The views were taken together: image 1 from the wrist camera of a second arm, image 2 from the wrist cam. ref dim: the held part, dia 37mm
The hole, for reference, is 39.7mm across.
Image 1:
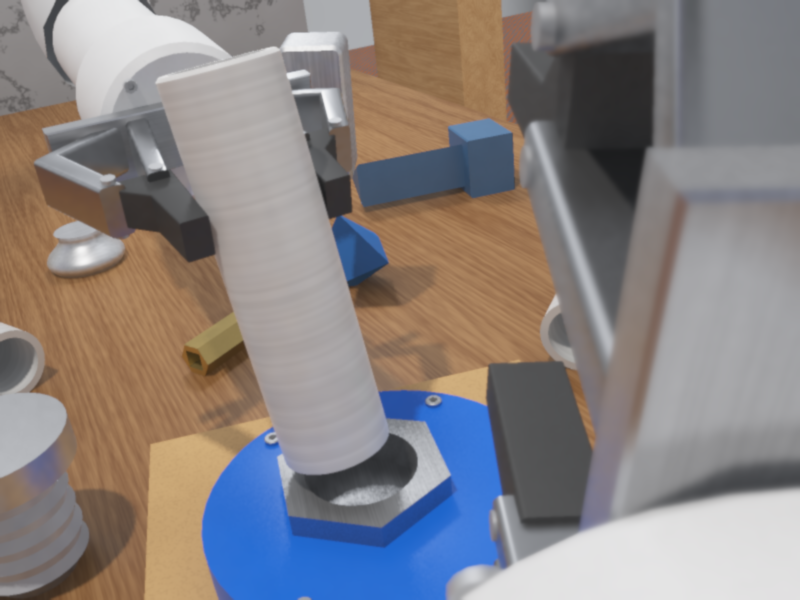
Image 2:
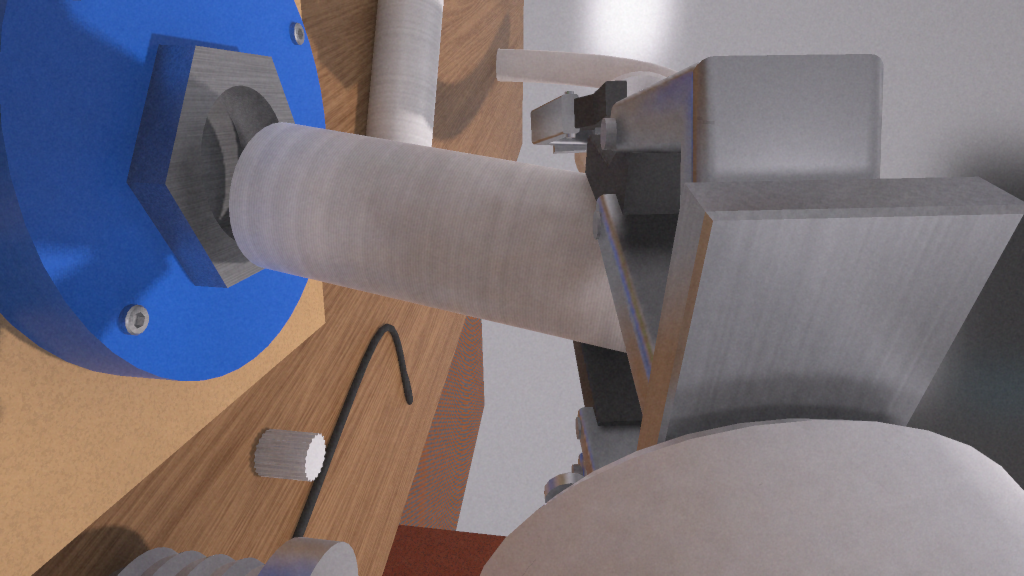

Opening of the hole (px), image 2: (250, 167)

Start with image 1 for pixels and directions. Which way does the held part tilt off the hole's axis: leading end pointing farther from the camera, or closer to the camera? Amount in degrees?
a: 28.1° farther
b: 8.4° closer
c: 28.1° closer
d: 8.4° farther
b

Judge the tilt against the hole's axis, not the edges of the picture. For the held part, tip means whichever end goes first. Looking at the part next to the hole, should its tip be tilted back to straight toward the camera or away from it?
Its tip should be tilted back away from the camera.

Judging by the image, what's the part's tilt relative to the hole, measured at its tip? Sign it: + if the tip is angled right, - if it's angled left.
6.7°

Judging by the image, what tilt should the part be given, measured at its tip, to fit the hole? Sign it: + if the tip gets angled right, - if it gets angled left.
-6.7°

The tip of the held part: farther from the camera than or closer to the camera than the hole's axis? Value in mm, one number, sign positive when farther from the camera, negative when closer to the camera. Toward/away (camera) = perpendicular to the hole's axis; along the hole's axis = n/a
2.7
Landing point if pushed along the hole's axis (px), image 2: (246, 195)
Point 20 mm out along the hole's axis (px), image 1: (353, 418)
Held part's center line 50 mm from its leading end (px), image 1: (295, 311)
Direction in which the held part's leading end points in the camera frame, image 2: [-0.95, -0.21, 0.21]
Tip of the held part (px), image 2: (281, 197)
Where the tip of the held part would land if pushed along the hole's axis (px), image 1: (340, 464)
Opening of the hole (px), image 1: (361, 465)

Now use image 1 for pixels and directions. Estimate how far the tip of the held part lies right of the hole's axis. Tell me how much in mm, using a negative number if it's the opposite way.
-7.0
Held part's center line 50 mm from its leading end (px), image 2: (466, 234)
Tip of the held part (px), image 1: (336, 442)
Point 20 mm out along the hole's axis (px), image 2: (325, 170)
